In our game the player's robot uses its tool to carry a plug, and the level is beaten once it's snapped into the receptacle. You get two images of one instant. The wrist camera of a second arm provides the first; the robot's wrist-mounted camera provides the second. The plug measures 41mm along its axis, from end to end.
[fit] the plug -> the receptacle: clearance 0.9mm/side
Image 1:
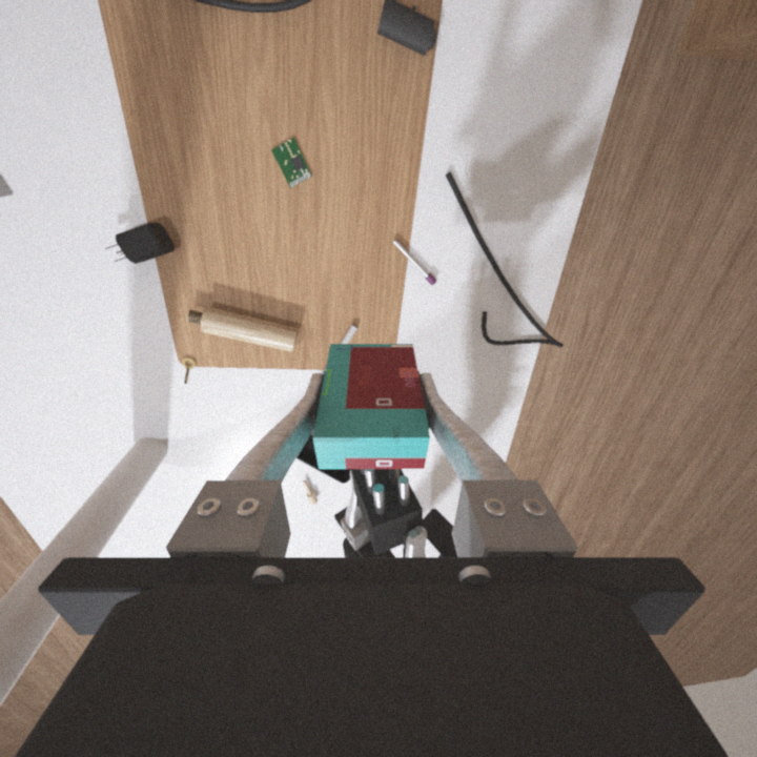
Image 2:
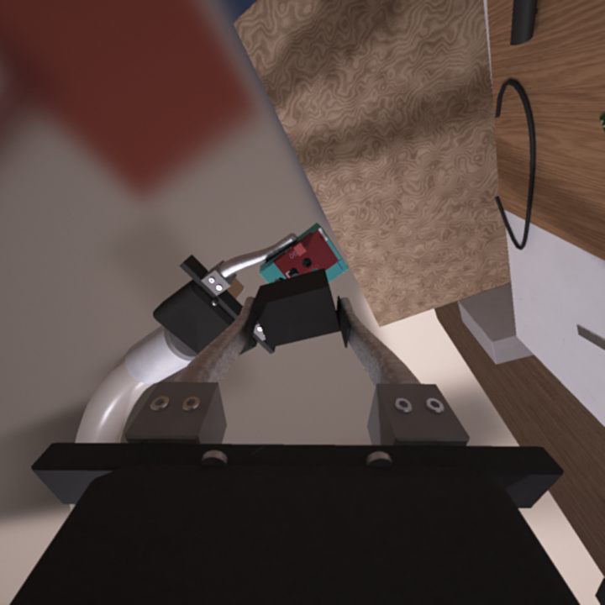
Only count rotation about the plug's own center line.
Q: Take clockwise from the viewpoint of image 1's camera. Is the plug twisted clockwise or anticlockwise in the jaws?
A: Clockwise
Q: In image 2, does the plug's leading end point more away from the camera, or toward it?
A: Away
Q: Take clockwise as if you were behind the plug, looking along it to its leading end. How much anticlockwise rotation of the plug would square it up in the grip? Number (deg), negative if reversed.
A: -17
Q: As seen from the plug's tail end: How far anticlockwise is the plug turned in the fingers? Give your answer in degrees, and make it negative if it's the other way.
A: +17
